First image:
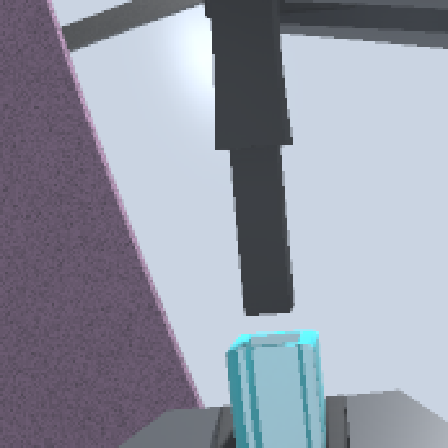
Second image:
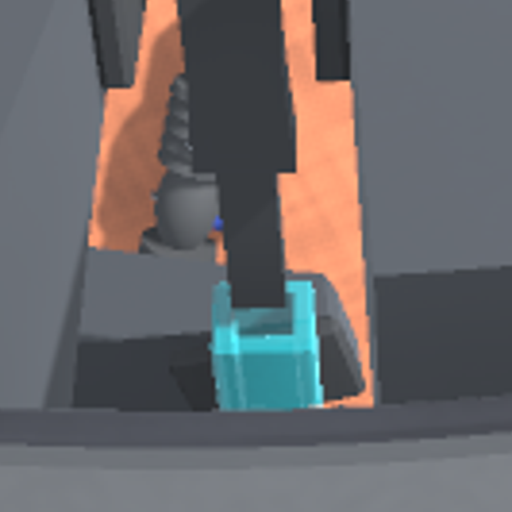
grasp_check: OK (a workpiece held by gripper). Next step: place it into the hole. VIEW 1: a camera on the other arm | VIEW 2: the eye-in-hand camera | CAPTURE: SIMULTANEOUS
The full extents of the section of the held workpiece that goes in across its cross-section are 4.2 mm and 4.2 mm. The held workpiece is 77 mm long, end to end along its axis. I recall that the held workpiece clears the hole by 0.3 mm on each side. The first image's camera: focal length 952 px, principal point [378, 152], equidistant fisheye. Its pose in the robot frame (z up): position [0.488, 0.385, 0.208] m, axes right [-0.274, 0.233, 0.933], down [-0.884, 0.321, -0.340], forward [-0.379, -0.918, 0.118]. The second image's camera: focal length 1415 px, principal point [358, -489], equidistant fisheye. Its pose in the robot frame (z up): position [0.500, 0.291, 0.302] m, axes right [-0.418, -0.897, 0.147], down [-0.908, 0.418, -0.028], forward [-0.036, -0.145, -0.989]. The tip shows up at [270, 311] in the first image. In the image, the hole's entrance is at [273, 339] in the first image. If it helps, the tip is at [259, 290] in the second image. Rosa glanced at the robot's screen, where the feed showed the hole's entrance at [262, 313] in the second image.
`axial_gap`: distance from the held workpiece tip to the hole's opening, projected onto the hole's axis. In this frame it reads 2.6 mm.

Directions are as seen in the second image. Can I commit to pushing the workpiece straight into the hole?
Yes. It's lined up and straight, so slide it straight in.
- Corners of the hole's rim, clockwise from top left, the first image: [250, 336], [300, 332], [296, 342], [243, 346]
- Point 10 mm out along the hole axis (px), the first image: [262, 231]
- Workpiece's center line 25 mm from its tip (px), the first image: [247, 38]
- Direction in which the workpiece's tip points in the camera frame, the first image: [0.08, 1.00, 0.00]
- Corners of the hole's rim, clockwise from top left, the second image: [232, 293], [292, 291], [293, 333], [230, 335]
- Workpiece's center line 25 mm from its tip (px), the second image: [233, 35]
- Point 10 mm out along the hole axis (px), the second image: [252, 223]
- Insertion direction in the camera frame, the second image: [0.03, 0.97, 0.24]
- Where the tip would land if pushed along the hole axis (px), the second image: [262, 313]
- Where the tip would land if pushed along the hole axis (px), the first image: [273, 339]
